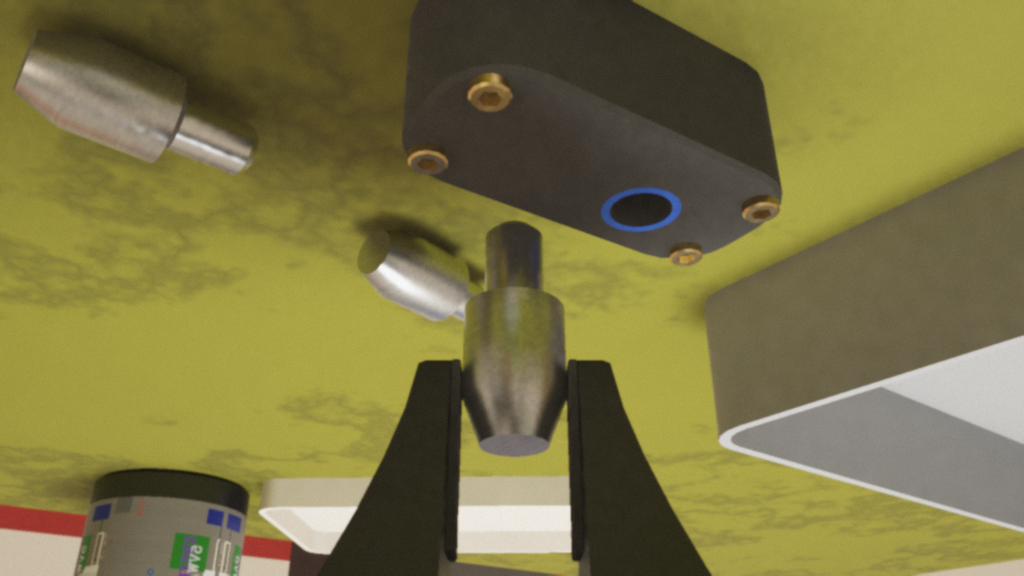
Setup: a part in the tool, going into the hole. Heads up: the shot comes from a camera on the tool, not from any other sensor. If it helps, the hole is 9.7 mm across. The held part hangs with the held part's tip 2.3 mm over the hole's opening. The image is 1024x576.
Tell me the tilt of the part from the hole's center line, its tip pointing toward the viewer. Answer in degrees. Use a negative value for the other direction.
-1
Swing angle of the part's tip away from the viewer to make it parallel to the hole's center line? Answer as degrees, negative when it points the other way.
-1
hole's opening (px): [641, 210]
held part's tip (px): [514, 231]
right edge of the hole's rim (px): [672, 208]
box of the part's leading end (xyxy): [494, 220, 534, 242]
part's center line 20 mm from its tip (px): [514, 347]
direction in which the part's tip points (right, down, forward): [0.00, -0.88, 0.48]
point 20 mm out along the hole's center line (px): [650, 327]
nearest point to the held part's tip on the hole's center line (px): [642, 223]
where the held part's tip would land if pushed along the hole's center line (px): [514, 218]
